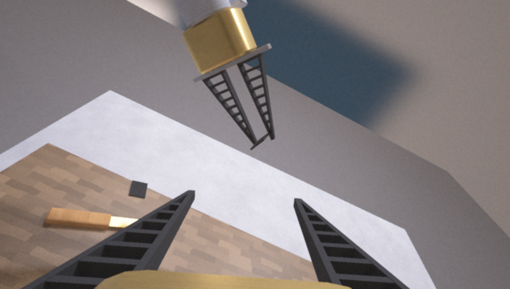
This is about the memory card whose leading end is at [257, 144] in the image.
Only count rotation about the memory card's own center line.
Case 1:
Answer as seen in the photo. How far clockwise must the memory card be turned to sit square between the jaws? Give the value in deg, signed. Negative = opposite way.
18

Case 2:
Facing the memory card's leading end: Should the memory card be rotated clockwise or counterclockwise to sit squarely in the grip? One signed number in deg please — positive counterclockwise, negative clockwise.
-18
